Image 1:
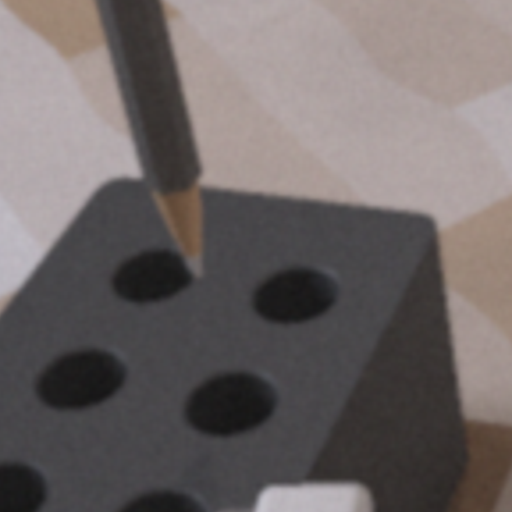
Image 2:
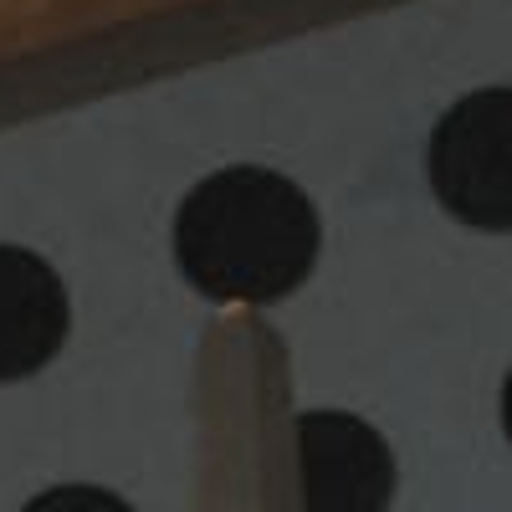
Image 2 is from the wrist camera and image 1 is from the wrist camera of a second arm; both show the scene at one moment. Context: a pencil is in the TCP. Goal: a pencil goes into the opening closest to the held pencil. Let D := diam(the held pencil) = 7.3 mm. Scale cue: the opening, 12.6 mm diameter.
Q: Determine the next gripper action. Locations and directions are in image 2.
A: It's lined up and straight, so push it straight in.
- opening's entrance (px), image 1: (231, 401)
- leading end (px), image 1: (198, 275)
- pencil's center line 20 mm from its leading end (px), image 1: (165, 147)
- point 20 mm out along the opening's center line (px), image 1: (202, 287)
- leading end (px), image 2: (238, 305)
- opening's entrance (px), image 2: (245, 236)
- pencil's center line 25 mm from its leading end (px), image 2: (241, 384)
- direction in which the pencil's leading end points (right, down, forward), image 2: [0.04, -0.23, 0.97]
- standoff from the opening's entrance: 20.9 mm
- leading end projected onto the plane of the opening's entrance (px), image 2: (236, 250)
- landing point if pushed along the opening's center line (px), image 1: (228, 394)
